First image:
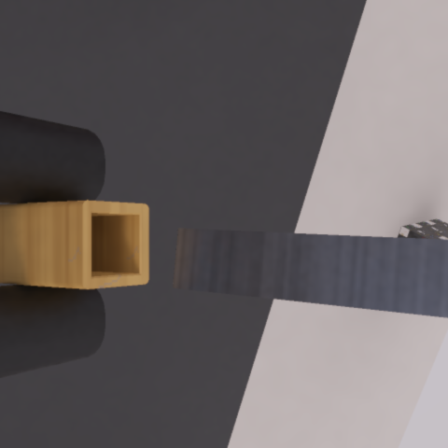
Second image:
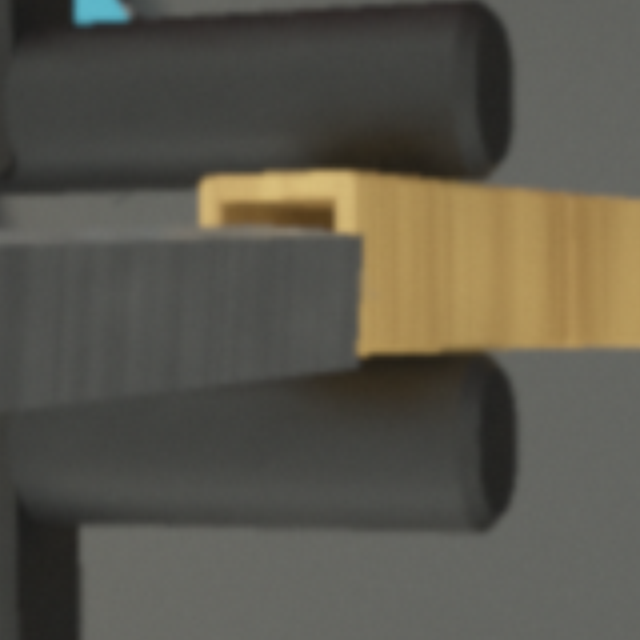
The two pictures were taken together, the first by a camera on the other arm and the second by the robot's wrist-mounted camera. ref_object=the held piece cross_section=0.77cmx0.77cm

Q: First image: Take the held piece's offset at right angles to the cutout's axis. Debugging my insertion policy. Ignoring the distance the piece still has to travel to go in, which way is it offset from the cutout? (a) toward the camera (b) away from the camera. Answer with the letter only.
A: b
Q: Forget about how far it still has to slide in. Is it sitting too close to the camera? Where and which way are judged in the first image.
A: No
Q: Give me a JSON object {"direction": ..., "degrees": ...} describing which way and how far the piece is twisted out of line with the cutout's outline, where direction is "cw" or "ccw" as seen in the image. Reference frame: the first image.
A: {"direction": "cw", "degrees": 6}
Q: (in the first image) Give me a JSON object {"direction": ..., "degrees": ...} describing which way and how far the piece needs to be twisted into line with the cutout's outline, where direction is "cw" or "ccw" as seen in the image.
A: {"direction": "ccw", "degrees": 6}
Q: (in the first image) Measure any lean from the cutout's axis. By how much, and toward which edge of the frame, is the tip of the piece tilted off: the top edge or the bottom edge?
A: 2° toward the top edge
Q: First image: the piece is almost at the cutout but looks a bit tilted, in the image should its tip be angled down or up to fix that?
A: its tip should be angled down.
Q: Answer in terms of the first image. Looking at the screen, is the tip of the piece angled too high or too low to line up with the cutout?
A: Too high
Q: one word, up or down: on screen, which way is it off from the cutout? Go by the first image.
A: down
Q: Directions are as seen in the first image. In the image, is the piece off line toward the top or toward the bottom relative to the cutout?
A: Toward the bottom
